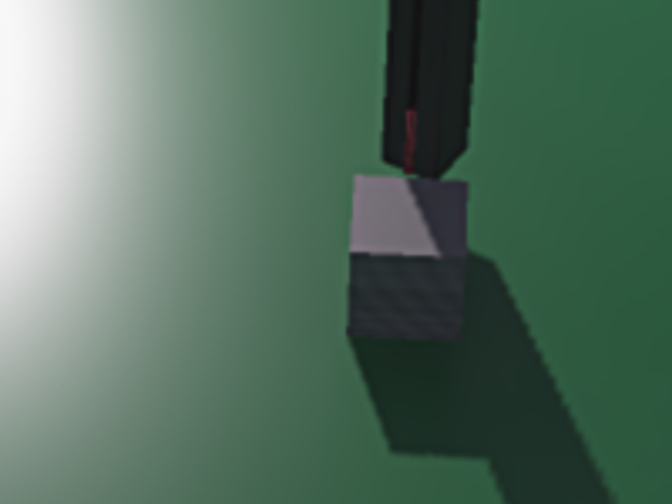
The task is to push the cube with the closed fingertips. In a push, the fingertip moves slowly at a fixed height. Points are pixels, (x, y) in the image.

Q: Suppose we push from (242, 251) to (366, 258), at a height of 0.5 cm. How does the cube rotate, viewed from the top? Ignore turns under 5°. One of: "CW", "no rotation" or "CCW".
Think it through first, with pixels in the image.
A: In the image, it goes mostly right.
The center of mass is at (407, 258). Projected to the push's height, it's at (405, 281).
The push's line passes above the center of mass.
Pushing right, above the center of mass, turns it clockwise.
Answer: CW
